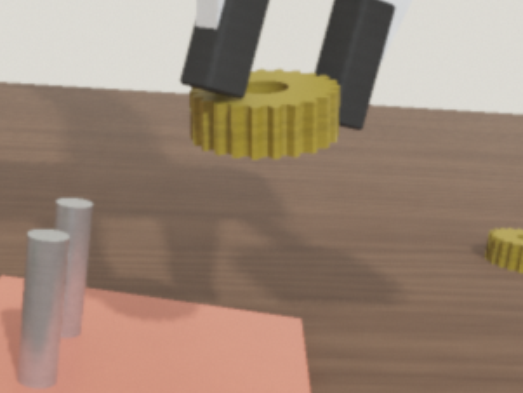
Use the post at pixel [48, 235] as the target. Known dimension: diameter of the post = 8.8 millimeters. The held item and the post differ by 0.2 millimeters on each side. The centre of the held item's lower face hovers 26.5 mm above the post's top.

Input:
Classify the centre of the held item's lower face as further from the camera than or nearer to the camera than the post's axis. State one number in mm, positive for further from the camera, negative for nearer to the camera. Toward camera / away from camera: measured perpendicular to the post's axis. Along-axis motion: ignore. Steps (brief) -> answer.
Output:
Lower end at (263, 135), post at (48, 235)
Gap along the axis ≈ 26.5 mm
Pushed straight on, it lands at (245, 269)
Its miss has a component of 12.2 px nearer to the camera
Scale that way ≈ 1.43 px/mm
Offset = 12.2 / 1.43 = 8.5 mm
Final answer: -8.5
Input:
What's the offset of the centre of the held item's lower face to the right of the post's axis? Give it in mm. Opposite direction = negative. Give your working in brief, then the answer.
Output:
Lower end at (263, 135), post at (48, 235)
Gap along the axis ≈ 26.5 mm
Pushed straight on, it lands at (245, 269)
Its miss has a component of 199.5 px to the right
Scale that way ≈ 5.0 px/mm
Offset = 199.5 / 5.0 = 39.9 mm
Final answer: 39.9
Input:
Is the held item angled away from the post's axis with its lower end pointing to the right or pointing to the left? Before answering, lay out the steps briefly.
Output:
Lower end at (263, 135)
10 mm back along its center line: (263, 84)
If it were straight, that would be at (270, 82)
The difference has a component of 7.8 px to the left
At about 5.48 px/mm, that's 7.8 / 5.48 = 1.4 mm
Its tail end leans asin(1.4 / 10) = 8° that way, so its lower end points to the right
Final answer: right
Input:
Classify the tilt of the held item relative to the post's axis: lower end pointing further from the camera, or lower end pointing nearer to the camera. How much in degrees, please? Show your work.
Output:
If it were straight, the held item would be seen about 81° from end-on
It's seen about 72° from end-on
Its tail end leans 81 - 72 = 9° nearer to the camera, so its lower end points further from the camera
Final answer: 9 degrees further
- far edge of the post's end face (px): (51, 229)
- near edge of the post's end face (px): (45, 240)
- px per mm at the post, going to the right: 4.8
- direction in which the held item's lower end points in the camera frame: [0.08, 0.93, 0.35]
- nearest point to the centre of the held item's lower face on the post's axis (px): (59, 108)
